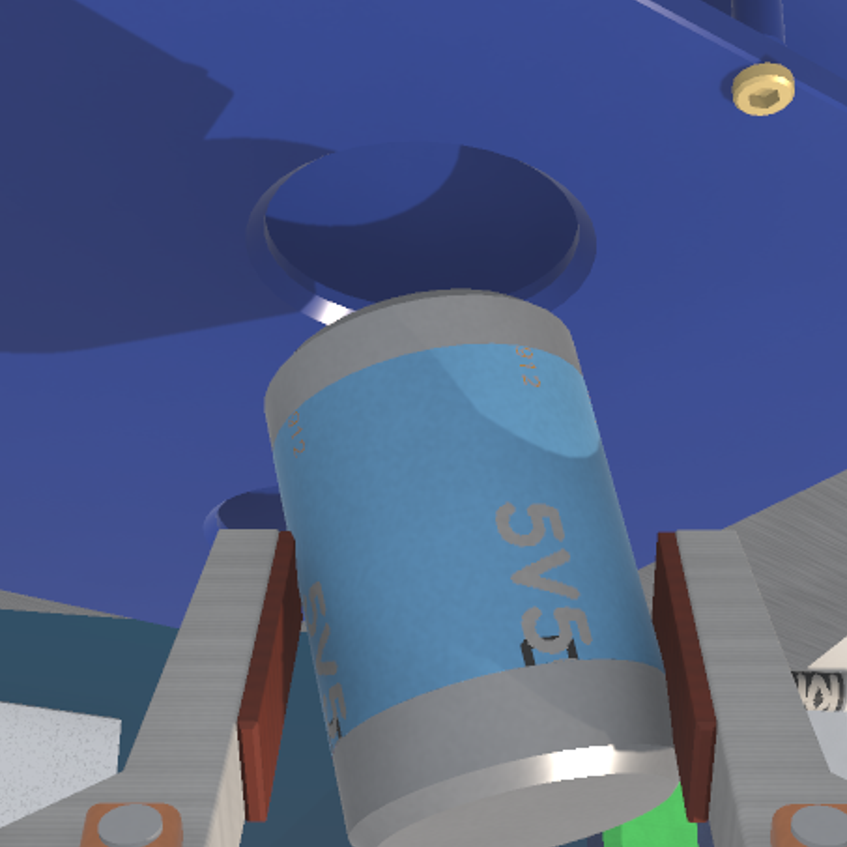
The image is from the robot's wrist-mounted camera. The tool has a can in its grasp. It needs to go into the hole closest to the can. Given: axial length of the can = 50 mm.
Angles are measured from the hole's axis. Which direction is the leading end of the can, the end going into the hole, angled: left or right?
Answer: left
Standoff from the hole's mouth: 19.7 mm
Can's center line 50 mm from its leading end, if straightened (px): (408, 831)
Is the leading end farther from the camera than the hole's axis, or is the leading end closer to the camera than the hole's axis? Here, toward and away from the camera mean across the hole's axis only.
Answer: Closer
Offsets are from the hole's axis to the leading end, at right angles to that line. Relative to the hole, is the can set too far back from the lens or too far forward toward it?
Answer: Too far forward toward the lens, 7.9 mm.
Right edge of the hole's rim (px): (578, 255)
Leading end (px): (417, 367)
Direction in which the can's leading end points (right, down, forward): [-0.22, -0.91, 0.35]
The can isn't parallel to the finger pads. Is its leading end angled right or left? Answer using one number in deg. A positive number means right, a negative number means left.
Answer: -12.7
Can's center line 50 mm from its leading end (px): (524, 820)
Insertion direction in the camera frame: [0.00, -0.93, 0.37]
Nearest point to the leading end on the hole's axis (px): (419, 403)
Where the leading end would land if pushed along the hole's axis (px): (419, 211)
